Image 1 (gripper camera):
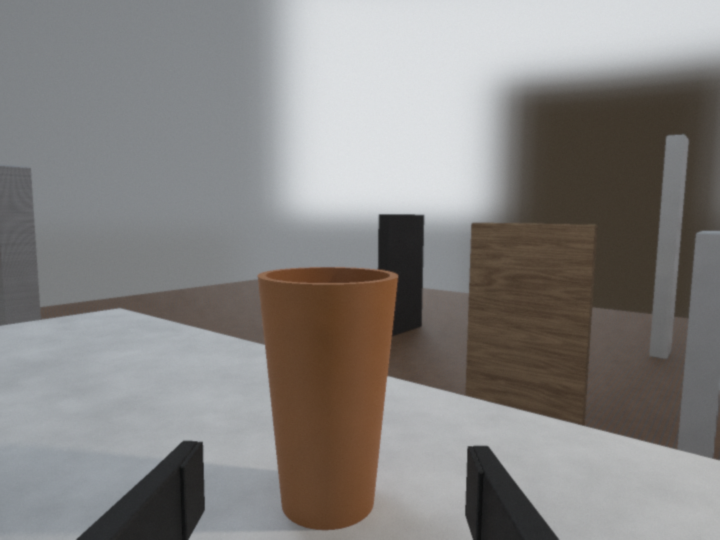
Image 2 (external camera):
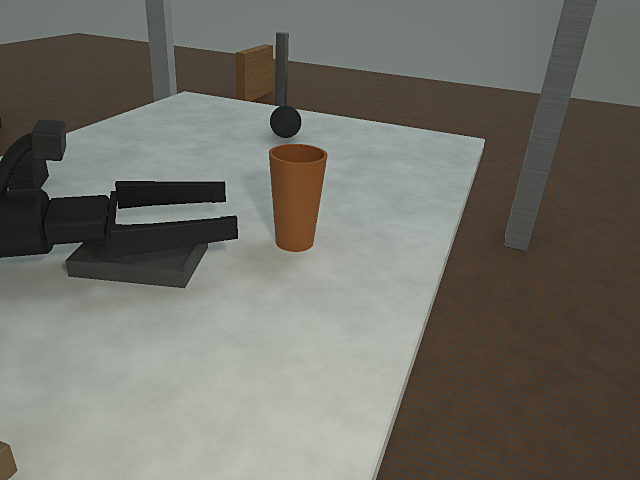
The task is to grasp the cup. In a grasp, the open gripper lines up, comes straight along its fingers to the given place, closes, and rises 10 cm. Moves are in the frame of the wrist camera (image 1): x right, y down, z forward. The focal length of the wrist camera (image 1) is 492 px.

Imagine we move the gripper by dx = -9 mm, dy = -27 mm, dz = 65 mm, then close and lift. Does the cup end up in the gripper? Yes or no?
Yes

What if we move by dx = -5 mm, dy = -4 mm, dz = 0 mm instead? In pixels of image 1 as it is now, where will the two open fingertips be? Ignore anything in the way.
(190, 463) and (451, 468)

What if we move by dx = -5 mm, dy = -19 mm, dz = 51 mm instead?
(231, 379) and (428, 382)

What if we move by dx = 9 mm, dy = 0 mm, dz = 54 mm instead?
(265, 423) and (460, 426)

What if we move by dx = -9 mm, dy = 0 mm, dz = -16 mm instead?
(156, 499) and (447, 505)
